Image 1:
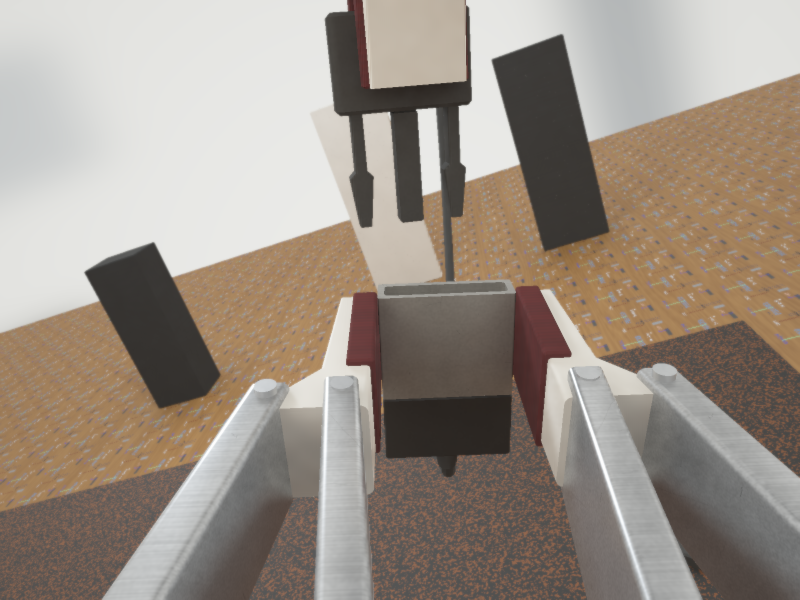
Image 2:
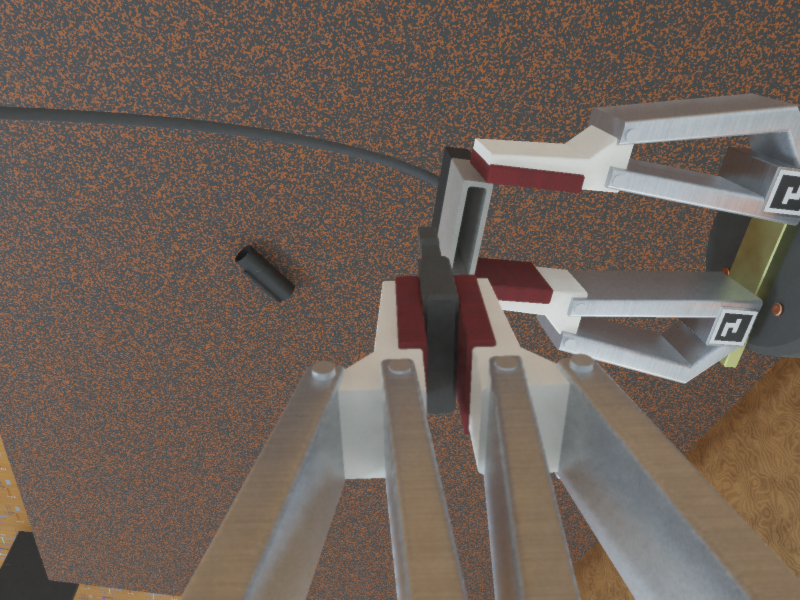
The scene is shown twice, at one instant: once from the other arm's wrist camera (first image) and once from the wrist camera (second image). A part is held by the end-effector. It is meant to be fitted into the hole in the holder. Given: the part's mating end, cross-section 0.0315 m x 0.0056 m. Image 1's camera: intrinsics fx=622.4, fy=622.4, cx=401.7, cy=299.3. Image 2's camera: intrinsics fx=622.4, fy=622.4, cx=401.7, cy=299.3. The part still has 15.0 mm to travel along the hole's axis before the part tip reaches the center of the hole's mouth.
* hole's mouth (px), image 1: [445, 288]
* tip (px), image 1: [410, 219]
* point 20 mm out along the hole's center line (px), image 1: [444, 215]
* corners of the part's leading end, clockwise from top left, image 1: [358, 223], [457, 212], [463, 216], [361, 228]
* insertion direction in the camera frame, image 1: [0.03, 0.92, 0.39]
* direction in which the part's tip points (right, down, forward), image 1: [0.07, 0.93, 0.36]
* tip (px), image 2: [426, 268]
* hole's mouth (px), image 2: [468, 233]
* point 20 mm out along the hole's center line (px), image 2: [478, 255]
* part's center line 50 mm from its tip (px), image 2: [439, 352]
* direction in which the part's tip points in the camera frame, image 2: [-0.03, -0.47, 0.88]
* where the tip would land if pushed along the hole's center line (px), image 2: [422, 250]
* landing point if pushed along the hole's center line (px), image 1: [412, 270]
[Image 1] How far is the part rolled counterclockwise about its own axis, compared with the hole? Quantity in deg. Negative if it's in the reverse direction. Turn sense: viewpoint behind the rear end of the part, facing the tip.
9
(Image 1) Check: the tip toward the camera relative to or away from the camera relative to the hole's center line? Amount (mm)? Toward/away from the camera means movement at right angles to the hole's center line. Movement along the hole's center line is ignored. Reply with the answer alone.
away, 14.3 mm
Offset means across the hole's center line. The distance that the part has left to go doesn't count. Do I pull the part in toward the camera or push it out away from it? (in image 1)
Pull it in toward the camera, 14.3 mm.
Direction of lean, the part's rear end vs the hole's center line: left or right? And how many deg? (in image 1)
left, 2°
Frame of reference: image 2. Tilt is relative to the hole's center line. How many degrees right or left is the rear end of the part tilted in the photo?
2° left.
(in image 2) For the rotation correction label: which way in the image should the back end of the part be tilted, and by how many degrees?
Right, 2°
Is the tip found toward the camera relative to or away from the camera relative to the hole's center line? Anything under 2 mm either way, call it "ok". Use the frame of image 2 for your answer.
ok
